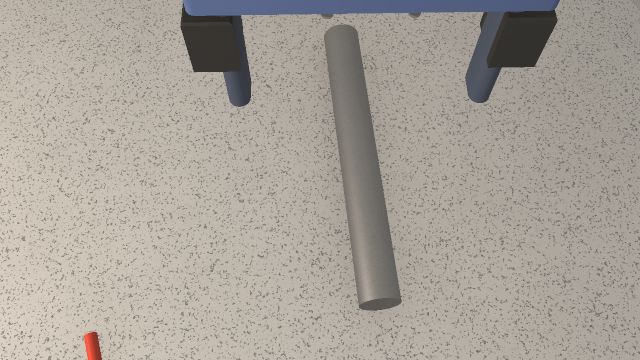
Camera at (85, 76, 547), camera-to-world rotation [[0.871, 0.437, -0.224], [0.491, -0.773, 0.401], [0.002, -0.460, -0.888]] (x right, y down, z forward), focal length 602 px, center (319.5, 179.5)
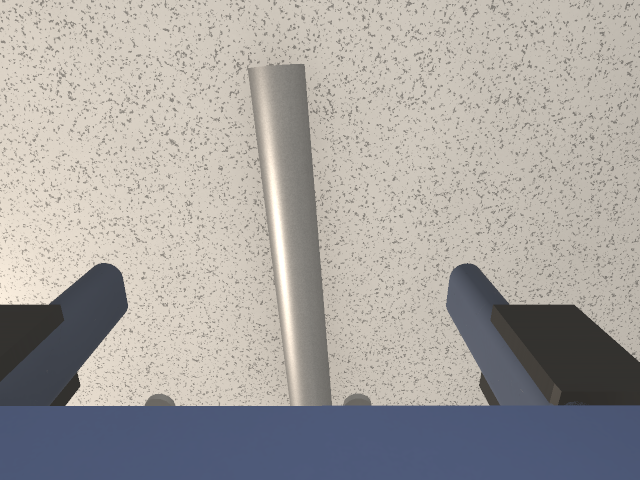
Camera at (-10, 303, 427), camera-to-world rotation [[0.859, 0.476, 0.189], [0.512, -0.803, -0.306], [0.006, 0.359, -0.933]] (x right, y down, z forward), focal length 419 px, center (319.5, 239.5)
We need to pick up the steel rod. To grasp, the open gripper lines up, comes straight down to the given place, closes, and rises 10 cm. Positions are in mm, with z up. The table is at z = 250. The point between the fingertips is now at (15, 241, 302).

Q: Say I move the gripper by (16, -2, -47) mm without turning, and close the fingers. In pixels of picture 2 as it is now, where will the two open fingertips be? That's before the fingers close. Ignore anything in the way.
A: (202, 258) and (442, 259)

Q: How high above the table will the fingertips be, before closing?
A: 5 mm

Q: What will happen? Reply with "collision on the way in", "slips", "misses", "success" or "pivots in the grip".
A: success
